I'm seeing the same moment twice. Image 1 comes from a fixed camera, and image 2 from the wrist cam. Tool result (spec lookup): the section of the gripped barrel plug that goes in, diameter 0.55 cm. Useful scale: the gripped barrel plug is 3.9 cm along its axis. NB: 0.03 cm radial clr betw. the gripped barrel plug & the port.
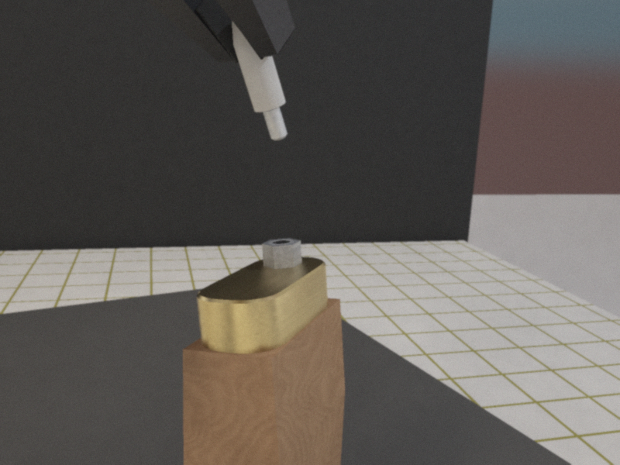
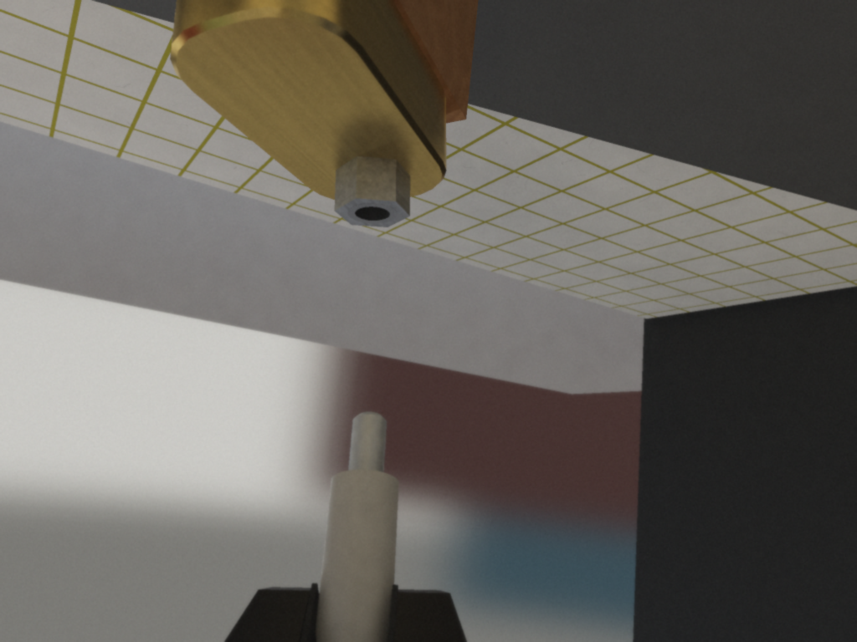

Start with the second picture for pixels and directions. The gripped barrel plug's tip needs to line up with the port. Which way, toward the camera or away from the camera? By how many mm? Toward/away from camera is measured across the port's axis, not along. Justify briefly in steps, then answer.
The second picture: tip at [370, 416], port at [372, 213]
The first picture: tip at [279, 138], port at [281, 242]
Let g be the gap along the axis, d the offset away from the second picture's camera, and s the offset to the right in the second picture
s ≈ 0.3 mm
In the second picture it looks 32.7 mm out along the axis: 0.92 g + 0.4 d = 32.7
In the first picture it looks 1.9 mm across the axis (right is positive): 0.78 d - 0.63 s = 1.9
Solving: g = 34.4 mm, d = 2.7 mm
So: Toward, 2.7 mm
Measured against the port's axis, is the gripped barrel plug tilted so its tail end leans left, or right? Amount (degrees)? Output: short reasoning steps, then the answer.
Tip at [370, 416]
30 mm back along its center line: [355, 615]
If it were straight, that would be at [366, 615]
The difference has a component of 10.6 px left
At about 6.95 px/mm, that's 10.6 / 6.95 = 1.5 mm
Its tail end leans asin(1.5 / 30) = 3° that way, so its tip points right
So: Left, 3°
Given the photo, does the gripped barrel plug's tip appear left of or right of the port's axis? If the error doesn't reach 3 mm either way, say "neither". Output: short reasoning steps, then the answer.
Tip at [370, 416], port at [372, 213]
Gap along the axis ≈ 34.5 mm
Pushed straight in, it lands at [374, 220]
Its miss has a component of 1.9 px right
Scale that way ≈ 5.77 px/mm
Offset = 1.9 / 5.77 = 0.3 mm
So: neither
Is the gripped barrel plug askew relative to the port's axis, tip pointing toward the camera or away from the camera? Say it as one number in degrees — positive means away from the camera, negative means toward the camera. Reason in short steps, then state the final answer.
If it were straight, the gripped barrel plug would be seen about 84° from end-on
It's seen about 65° from end-on
Its tail end leans 84 - 65 = 19° toward the camera, so its tip points away from the camera
So: +19
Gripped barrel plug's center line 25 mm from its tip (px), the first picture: [256, 63]
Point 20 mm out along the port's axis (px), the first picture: [277, 183]
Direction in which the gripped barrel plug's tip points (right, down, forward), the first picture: [0.26, 0.86, 0.43]
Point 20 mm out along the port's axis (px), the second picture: [370, 326]
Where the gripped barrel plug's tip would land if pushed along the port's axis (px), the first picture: [286, 240]
